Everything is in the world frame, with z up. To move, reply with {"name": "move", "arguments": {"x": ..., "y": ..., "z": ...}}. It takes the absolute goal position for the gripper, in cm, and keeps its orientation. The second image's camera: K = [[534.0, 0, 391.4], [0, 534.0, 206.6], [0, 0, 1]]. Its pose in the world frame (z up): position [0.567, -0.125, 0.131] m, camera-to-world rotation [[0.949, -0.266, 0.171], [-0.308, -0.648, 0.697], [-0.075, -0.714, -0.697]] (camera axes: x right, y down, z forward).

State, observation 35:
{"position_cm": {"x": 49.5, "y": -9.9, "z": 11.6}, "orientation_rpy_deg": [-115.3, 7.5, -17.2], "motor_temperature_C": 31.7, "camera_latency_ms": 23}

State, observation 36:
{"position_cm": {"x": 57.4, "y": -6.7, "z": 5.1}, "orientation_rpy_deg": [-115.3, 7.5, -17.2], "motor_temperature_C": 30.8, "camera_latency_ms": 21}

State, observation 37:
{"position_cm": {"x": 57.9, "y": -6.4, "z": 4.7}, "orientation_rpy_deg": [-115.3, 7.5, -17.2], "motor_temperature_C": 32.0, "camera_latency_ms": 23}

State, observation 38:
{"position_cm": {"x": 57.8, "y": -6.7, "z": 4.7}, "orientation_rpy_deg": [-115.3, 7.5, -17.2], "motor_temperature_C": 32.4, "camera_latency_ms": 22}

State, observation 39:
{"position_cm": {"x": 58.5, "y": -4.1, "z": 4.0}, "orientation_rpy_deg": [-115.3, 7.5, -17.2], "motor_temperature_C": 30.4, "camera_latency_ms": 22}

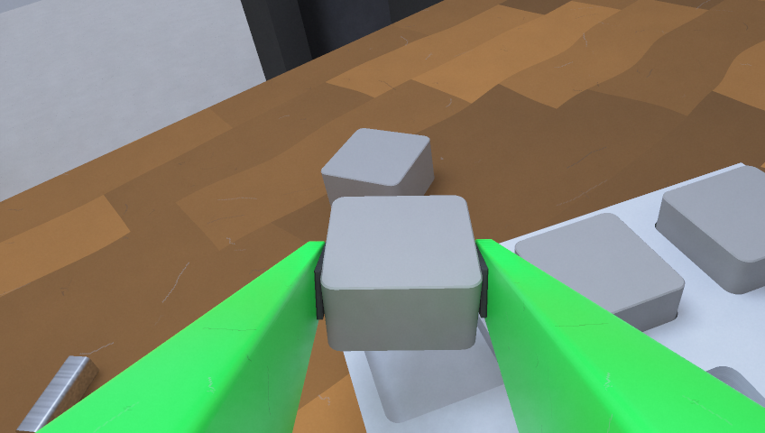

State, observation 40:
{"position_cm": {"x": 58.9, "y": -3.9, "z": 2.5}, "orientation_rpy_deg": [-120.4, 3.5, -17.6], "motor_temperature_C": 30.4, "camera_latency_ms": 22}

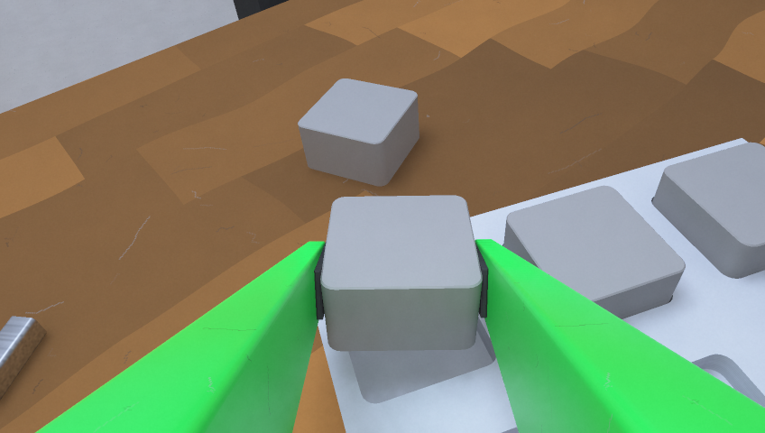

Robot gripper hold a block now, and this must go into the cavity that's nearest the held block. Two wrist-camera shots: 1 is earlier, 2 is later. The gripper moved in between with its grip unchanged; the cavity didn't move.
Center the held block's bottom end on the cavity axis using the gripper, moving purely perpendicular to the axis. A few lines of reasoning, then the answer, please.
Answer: Now at {"x": 58.9, "y": -3.9, "z": 2.5}
Move by {"x": 0.1, "y": -0.3, "z": 0.0}
x: 58.9 + 0.1 = 59.0
y: -3.9 - 0.3 = -4.2
z: 2.5 + 0.0 = 2.5
Answer: {"name": "move", "arguments": {"x": 59.0, "y": -4.2, "z": 2.5}}
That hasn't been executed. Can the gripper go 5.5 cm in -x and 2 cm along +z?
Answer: {"name": "move", "arguments": {"x": 53.4, "y": -3.9, "z": 4.5}}
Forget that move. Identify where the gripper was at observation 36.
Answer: {"x": 57.4, "y": -6.7, "z": 5.1}
